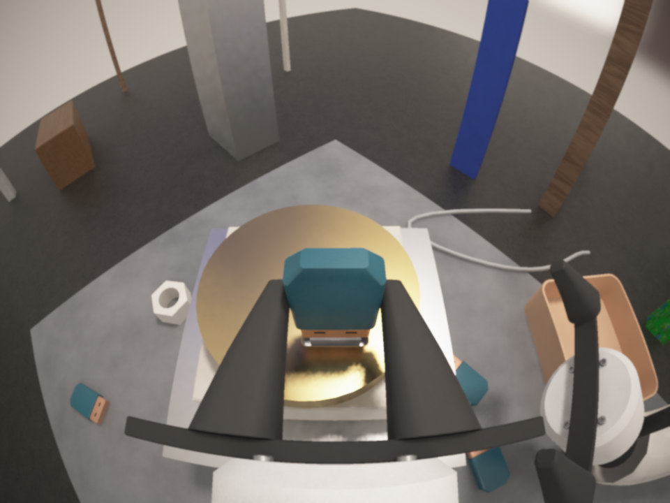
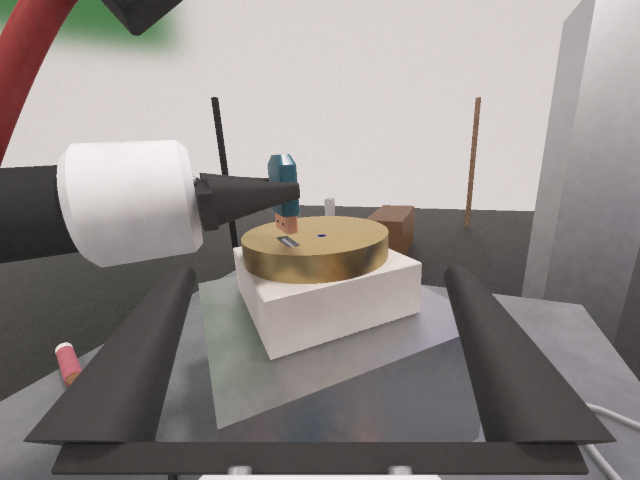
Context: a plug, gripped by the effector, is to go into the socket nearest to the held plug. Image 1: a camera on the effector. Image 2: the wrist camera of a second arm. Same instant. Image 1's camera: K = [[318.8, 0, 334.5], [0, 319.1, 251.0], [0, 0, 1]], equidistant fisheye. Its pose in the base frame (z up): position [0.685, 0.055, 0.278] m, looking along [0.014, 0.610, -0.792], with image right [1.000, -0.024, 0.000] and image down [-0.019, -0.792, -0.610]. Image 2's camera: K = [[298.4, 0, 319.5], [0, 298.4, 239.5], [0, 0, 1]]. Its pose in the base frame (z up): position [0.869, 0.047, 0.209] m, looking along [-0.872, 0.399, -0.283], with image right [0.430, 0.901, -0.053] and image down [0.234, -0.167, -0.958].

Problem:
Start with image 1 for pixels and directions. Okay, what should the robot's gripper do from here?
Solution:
It's lined up and straight, so push it straight in.
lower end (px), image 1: (335, 329)
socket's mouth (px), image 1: (335, 336)
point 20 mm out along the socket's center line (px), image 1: (335, 316)
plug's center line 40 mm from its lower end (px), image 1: (334, 273)
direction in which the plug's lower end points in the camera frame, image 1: [0.01, 0.61, 0.79]
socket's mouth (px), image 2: (287, 241)
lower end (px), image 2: (286, 229)
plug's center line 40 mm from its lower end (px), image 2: (281, 167)
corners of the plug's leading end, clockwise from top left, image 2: (275, 226), (285, 225), (299, 233), (287, 235)
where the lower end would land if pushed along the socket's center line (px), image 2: (287, 241)
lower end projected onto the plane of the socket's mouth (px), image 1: (335, 336)
